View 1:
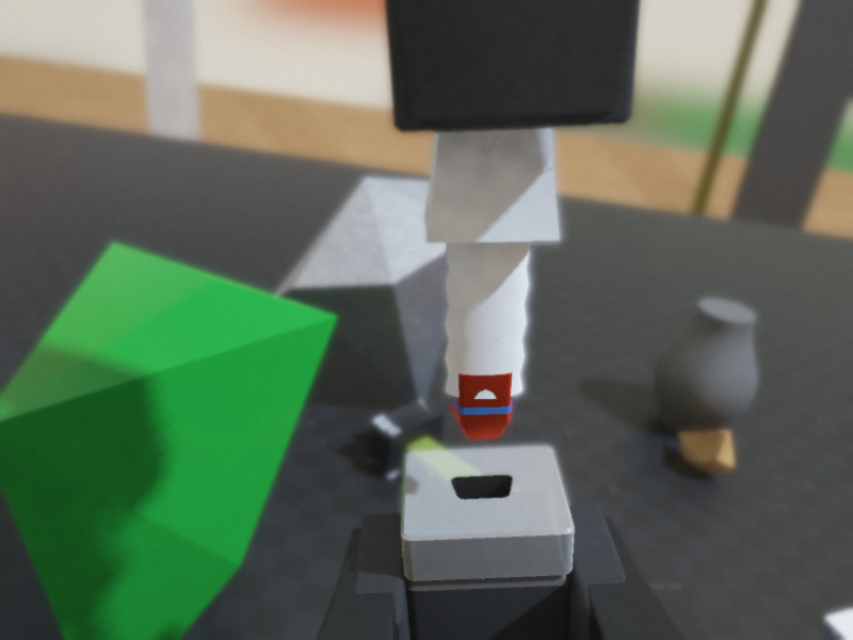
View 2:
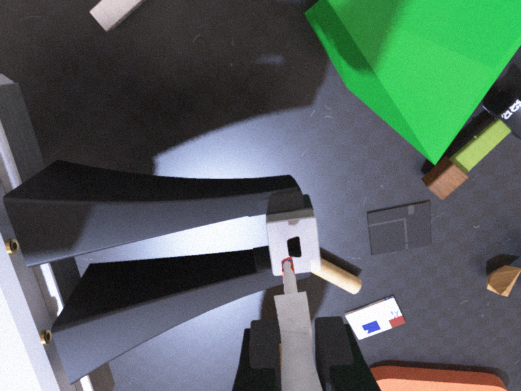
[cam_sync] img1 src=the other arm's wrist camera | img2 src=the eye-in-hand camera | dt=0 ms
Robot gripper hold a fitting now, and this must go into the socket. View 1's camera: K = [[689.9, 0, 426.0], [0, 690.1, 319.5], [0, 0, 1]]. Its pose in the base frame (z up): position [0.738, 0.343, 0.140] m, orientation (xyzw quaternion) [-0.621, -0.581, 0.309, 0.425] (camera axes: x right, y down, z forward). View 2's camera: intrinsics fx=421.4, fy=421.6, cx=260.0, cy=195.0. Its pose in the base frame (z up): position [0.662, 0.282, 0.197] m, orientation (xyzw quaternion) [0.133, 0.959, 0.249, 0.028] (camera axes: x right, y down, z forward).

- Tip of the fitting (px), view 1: [482, 432]
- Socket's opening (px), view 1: [482, 486]
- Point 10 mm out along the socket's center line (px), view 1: [481, 420]
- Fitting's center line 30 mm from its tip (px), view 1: [490, 176]
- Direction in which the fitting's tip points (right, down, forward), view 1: [0.01, 0.89, 0.45]
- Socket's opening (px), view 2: [294, 247]
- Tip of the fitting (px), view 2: [287, 263]
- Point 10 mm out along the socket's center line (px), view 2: [296, 262]
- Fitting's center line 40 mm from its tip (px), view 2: [298, 357]
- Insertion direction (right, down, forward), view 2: [0.01, -0.34, 0.94]
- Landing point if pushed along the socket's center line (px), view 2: [286, 248]
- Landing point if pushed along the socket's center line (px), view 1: [483, 501]
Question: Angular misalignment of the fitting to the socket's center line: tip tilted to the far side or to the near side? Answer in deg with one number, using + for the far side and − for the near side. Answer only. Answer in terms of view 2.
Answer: -3
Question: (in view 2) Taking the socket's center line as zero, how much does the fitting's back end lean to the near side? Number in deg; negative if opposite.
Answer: -3
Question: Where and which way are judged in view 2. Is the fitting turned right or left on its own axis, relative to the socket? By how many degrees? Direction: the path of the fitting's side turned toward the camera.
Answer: Left, 1°
